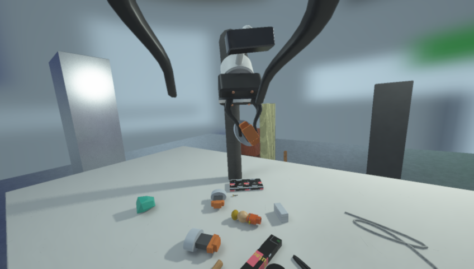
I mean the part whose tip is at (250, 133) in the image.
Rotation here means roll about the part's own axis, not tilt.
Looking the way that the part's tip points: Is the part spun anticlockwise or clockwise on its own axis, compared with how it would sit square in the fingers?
Clockwise
